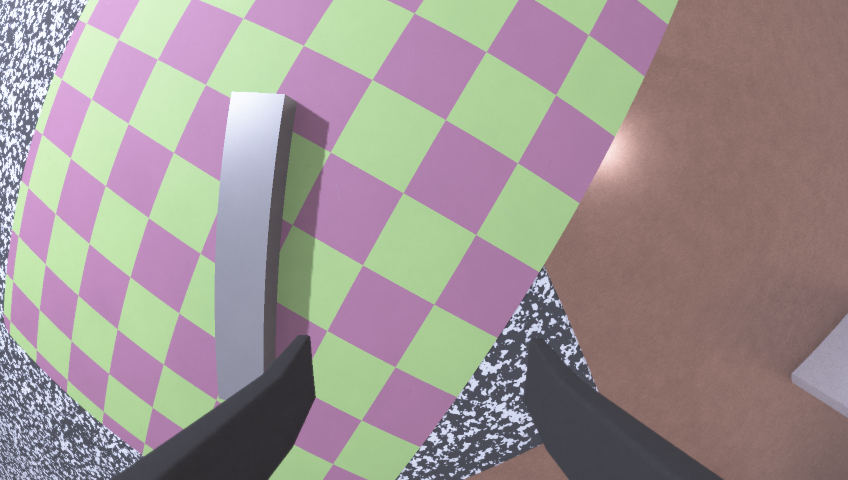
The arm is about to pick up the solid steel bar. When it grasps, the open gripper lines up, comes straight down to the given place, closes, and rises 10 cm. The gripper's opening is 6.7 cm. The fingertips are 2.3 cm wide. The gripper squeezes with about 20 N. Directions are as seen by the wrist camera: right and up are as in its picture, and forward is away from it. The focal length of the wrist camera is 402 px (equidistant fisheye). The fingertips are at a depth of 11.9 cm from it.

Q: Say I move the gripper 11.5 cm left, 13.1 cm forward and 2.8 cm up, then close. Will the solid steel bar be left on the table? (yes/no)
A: no
